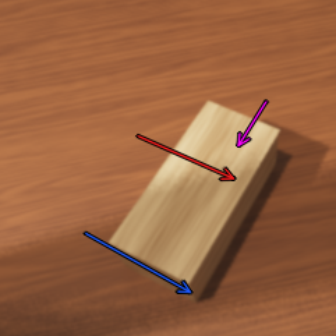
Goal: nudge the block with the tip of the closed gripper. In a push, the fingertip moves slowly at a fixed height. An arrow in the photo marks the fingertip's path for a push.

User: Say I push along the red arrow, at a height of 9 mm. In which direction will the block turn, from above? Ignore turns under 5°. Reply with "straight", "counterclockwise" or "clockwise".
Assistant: clockwise
